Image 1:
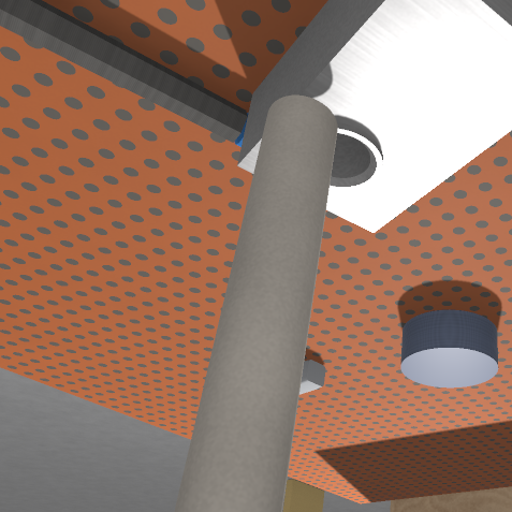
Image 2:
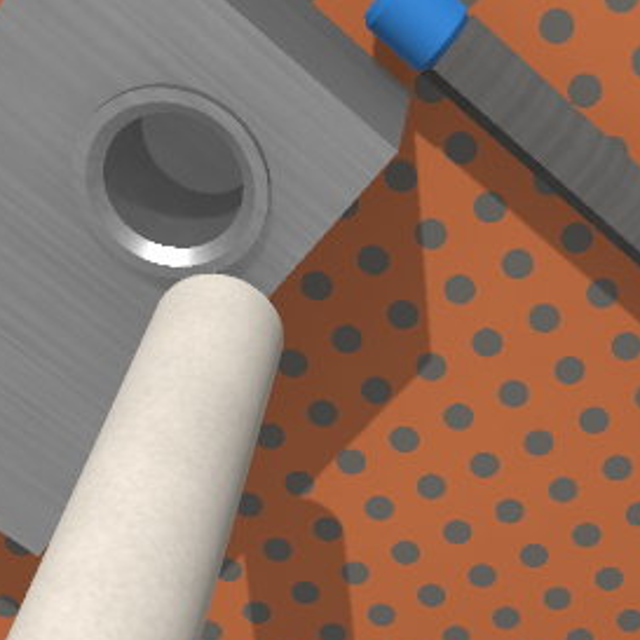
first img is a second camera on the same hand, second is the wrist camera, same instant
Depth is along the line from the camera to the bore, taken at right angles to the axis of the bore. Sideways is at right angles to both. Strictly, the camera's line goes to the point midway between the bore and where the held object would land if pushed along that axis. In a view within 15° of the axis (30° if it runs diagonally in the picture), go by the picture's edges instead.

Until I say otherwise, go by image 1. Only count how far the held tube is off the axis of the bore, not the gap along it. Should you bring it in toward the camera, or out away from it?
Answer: Out away from it
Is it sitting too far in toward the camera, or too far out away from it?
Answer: Too far in toward the camera
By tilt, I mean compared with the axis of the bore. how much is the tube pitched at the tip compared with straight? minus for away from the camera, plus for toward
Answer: -4°
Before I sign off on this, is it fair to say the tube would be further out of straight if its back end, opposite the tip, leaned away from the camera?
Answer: No
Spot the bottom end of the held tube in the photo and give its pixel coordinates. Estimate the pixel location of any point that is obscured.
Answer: x=302, y=123
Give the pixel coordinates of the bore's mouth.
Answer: x=337, y=161
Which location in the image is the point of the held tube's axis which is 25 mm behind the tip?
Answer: x=287, y=204
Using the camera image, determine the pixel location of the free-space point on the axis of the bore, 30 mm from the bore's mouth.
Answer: x=325, y=258
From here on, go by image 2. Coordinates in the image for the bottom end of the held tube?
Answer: x=218, y=332
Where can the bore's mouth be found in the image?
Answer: x=170, y=186
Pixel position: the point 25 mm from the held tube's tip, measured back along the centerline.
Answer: x=179, y=442
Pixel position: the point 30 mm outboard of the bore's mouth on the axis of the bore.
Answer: x=109, y=281
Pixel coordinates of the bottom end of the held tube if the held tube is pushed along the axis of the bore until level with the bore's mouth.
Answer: x=224, y=319
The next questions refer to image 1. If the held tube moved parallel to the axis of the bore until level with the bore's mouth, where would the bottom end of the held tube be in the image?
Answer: x=305, y=110
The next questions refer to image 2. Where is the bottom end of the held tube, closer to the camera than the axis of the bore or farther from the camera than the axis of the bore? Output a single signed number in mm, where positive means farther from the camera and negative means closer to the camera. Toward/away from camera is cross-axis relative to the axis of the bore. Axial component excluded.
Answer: 12.1
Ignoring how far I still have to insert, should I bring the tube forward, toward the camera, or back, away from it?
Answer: I should bring it forward.
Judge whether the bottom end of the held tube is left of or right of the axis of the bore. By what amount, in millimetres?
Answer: 12.9 mm right
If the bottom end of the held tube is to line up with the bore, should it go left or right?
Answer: Left
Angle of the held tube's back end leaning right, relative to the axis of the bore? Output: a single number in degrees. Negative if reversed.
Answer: 2
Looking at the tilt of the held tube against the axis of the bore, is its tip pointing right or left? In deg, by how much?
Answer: 2° left
